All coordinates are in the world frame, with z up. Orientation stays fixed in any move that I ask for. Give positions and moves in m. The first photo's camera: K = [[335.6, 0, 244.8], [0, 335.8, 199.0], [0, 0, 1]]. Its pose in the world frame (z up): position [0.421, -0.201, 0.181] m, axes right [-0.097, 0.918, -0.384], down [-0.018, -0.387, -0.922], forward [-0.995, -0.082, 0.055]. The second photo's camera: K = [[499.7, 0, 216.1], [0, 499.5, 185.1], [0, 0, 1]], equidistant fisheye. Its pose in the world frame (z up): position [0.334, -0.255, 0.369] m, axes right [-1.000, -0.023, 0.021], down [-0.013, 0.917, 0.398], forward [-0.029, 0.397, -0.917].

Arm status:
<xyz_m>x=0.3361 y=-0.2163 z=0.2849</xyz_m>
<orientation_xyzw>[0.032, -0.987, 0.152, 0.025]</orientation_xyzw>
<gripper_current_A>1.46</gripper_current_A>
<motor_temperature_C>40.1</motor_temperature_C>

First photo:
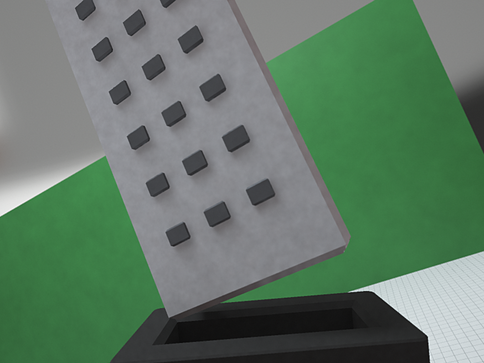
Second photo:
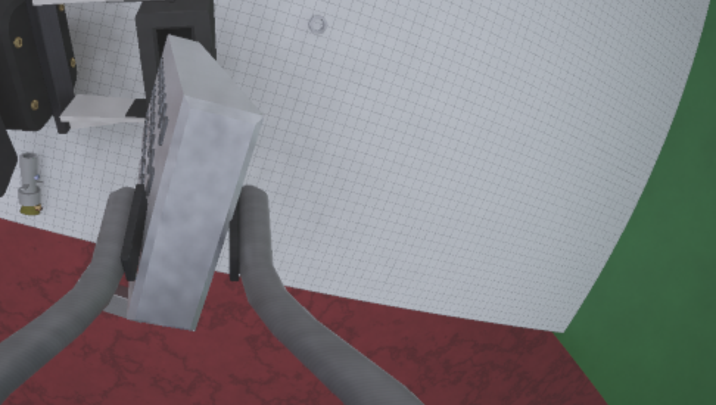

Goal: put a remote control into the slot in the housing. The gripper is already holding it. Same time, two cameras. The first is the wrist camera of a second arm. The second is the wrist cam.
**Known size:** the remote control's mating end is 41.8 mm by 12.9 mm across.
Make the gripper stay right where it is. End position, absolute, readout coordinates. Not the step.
x=0.3361 y=-0.2163 z=0.2849
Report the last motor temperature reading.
40.1 C
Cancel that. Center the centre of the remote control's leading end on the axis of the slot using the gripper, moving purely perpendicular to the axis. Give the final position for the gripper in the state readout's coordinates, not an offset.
x=0.3338 y=-0.2165 z=0.2851
